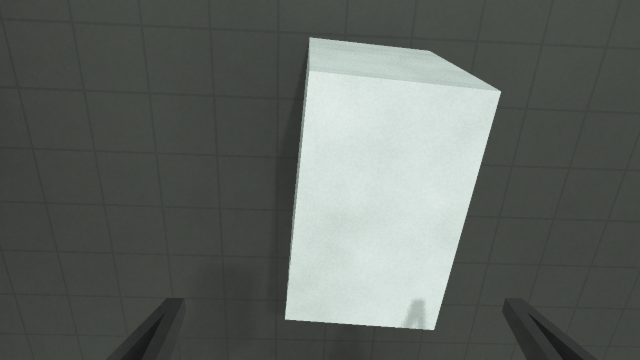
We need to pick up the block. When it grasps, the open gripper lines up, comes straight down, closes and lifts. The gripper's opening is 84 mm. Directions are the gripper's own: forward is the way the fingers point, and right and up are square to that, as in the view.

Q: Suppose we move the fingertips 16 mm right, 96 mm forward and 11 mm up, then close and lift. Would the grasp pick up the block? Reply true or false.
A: true
